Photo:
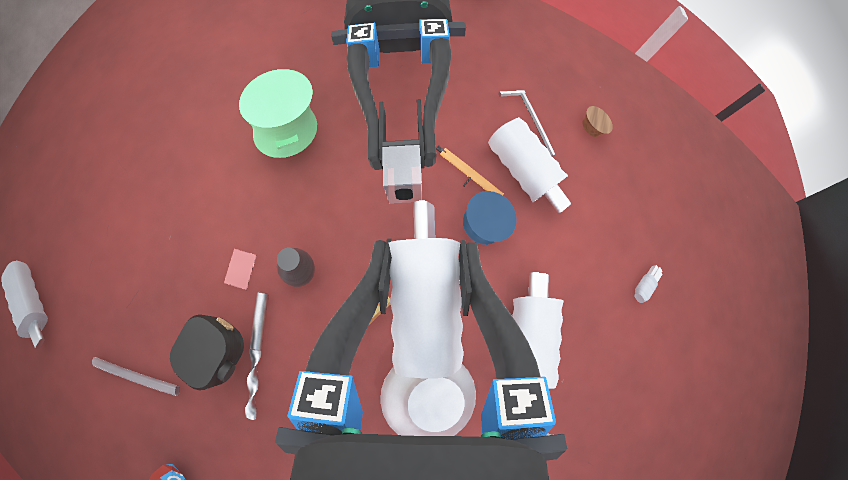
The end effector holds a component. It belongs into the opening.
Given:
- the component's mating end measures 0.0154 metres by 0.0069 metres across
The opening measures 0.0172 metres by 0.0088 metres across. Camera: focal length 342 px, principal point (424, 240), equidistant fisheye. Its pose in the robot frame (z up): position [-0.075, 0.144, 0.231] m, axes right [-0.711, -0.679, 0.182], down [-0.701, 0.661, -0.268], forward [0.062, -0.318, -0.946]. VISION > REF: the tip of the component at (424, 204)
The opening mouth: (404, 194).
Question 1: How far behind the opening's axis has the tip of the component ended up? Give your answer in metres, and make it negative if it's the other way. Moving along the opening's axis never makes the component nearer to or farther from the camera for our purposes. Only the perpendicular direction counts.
-0.0015

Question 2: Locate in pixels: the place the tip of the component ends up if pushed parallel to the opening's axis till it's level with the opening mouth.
(423, 192)

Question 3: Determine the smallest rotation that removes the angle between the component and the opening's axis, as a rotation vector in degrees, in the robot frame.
[3, 3, 1]

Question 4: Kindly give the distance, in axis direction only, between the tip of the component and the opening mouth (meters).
0.0060

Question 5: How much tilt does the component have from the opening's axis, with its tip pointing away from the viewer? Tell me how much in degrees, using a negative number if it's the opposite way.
-4

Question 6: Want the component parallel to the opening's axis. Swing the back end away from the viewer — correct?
no

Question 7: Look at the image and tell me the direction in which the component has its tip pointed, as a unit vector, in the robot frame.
[0.72, -0.68, 0.13]

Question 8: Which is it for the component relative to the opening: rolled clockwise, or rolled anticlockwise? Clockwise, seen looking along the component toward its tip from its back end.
anticlockwise

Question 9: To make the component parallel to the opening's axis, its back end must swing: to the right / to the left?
right

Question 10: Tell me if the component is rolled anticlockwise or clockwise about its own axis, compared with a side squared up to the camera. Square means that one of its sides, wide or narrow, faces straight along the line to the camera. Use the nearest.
anticlockwise

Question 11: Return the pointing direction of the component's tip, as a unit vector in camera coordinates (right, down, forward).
[-0.03, -0.99, 0.13]

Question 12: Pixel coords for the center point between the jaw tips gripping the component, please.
(425, 251)

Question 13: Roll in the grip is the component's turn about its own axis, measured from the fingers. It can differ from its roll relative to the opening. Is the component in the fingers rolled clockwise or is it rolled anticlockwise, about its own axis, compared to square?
anticlockwise
